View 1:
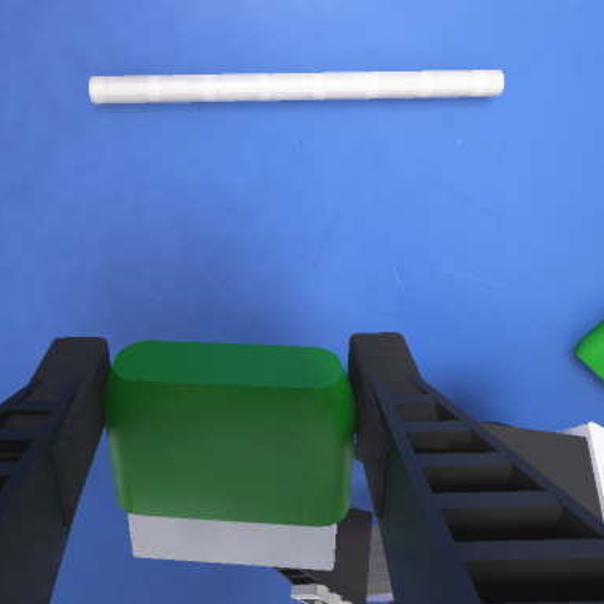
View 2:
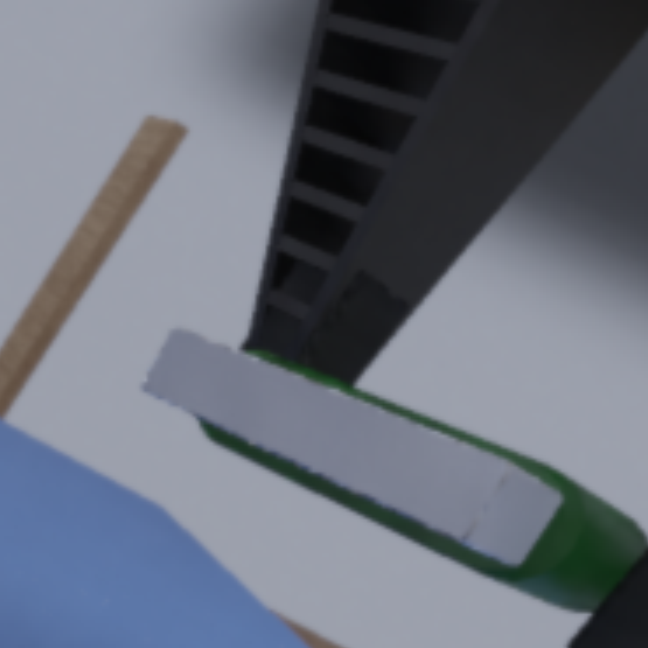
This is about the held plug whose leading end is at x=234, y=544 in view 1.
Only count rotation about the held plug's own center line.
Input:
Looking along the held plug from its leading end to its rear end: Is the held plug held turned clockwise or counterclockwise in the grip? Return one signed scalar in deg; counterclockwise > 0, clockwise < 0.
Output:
+5
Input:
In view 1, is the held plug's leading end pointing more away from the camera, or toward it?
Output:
Away
